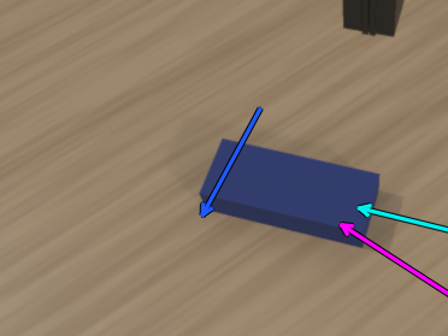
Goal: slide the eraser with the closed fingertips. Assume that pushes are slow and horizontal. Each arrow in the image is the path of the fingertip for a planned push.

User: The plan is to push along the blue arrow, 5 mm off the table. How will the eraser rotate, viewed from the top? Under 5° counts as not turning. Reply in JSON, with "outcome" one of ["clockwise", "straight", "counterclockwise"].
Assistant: {"outcome": "counterclockwise"}
